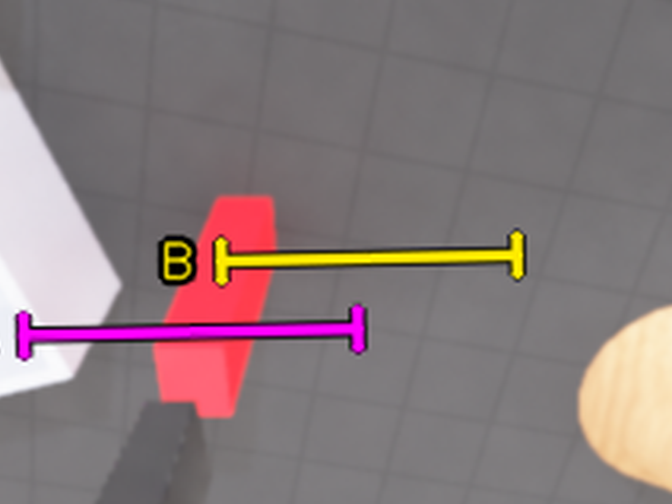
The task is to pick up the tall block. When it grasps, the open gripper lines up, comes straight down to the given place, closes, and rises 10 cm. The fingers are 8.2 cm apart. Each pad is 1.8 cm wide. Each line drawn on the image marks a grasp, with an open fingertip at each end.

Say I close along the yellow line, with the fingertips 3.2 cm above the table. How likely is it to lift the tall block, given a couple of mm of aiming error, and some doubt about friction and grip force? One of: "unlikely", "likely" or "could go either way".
unlikely
